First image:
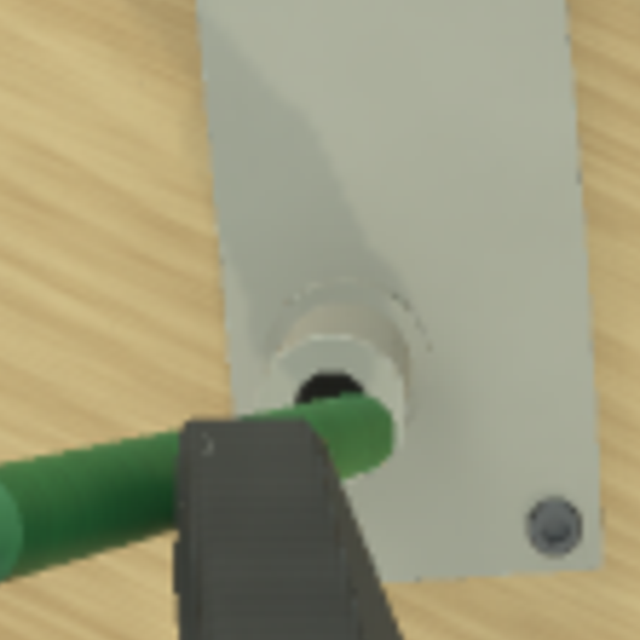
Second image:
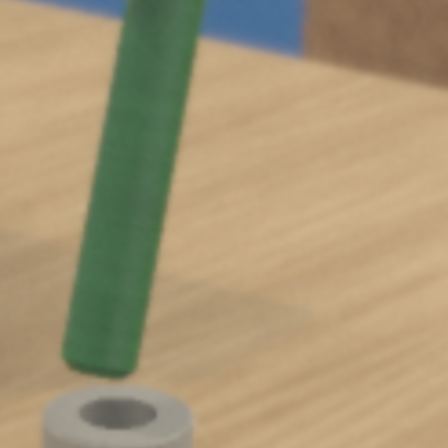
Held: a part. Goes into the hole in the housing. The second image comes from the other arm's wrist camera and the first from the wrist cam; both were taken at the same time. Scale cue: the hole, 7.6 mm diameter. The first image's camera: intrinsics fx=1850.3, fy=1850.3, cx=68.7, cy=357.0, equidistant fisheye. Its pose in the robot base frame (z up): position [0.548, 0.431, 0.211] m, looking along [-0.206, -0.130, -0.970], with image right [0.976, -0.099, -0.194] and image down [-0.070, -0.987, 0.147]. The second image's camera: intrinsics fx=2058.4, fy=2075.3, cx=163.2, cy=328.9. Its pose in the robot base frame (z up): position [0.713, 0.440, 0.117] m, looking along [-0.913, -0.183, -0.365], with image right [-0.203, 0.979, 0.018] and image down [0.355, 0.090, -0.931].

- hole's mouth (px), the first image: [331, 410]
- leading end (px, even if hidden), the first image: [363, 432]
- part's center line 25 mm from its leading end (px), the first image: [251, 460]
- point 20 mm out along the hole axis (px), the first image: [318, 451]
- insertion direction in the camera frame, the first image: [0.19, -0.15, 0.97]
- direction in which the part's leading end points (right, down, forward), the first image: [0.50, -0.06, 0.86]
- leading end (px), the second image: [96, 374]
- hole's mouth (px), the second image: [117, 413]
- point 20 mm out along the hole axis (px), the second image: [119, 214]
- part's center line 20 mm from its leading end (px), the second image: [135, 163]
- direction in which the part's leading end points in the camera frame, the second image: [-0.19, 0.98, 0.07]
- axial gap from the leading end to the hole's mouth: 5 mm
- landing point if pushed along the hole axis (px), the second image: [96, 424]
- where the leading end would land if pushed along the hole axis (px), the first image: [365, 422]
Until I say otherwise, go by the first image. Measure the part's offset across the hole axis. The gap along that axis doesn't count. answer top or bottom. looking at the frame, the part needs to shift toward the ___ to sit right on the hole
top
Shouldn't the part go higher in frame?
Yes
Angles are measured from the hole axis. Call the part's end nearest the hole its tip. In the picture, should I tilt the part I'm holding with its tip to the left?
Yes
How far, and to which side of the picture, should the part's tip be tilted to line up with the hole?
19° to the left
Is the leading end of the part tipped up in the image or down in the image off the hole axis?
down
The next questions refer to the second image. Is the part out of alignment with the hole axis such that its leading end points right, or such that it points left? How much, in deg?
10 deg left
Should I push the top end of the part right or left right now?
Left
